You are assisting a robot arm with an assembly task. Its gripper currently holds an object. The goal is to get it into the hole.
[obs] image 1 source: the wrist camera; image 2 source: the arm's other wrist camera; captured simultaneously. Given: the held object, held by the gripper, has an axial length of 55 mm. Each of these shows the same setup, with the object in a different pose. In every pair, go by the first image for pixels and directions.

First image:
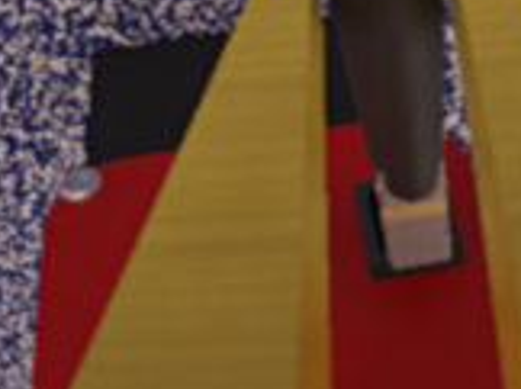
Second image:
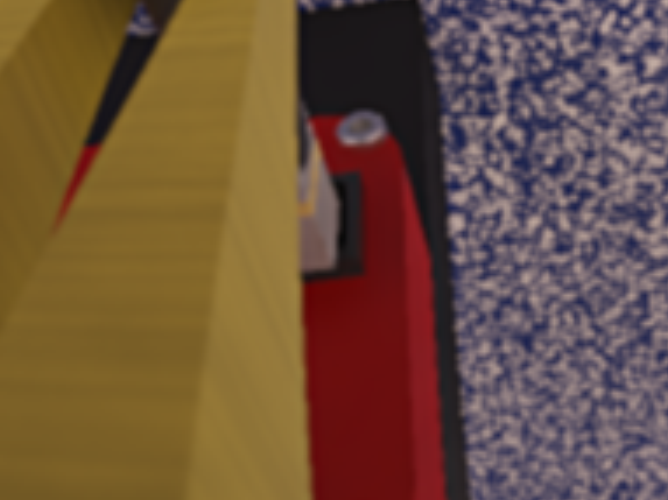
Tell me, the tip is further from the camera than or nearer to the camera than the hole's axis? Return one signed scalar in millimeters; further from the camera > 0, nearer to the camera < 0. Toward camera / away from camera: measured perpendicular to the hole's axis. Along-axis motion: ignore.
-5.3
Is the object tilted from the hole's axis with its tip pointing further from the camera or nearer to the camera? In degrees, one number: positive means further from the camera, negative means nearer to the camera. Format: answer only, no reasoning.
0
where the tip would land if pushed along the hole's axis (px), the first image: (415, 244)

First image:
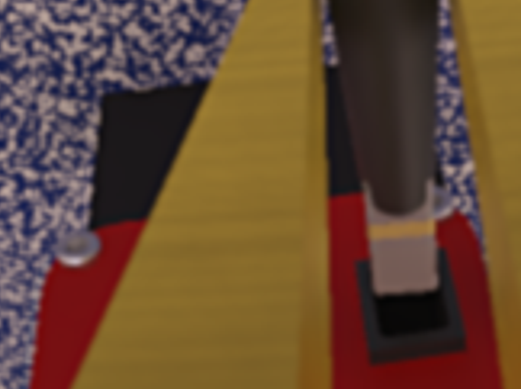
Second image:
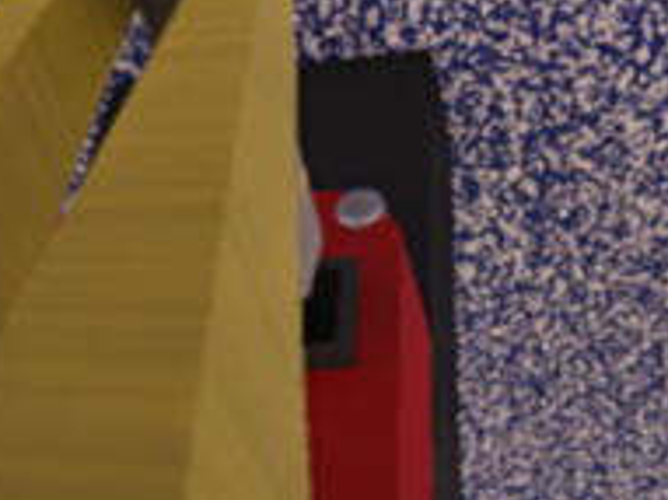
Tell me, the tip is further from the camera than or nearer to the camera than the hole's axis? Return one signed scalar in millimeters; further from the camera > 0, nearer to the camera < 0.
-0.4
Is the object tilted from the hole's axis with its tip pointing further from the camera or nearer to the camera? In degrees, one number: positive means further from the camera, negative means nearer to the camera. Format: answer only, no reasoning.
-6
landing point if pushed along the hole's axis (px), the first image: (406, 300)
